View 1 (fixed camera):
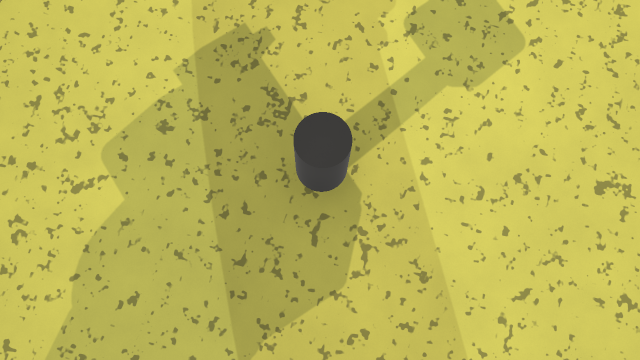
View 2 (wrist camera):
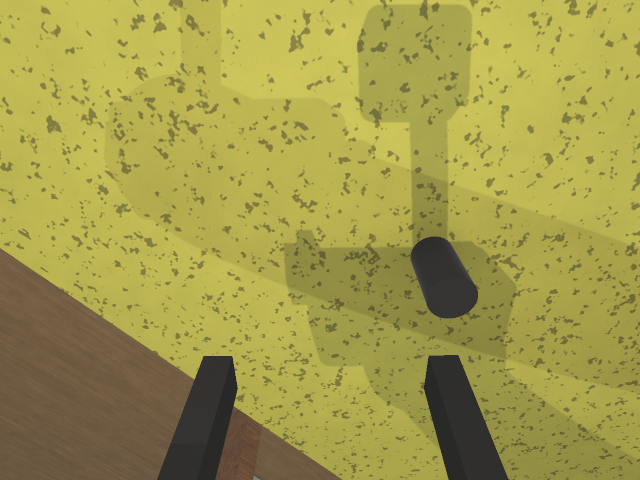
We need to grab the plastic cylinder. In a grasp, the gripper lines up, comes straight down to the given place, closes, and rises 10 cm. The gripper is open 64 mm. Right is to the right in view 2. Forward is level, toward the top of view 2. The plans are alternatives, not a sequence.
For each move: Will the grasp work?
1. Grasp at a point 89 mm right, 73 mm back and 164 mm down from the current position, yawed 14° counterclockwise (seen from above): Yes
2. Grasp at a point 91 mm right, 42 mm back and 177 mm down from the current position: No
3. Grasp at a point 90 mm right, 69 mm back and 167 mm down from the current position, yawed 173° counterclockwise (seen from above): Yes
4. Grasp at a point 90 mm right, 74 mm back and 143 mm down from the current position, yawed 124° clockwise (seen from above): Yes
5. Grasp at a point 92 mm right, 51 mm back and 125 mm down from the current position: No
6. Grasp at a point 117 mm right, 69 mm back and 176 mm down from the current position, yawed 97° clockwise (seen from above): No
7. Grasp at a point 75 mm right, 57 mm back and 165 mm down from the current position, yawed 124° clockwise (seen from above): No
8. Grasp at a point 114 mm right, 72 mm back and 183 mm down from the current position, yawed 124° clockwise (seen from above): No
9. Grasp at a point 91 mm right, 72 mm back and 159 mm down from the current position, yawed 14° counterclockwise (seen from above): Yes
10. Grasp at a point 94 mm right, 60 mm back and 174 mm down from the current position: Yes
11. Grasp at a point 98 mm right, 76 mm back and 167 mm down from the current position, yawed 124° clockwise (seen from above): Yes
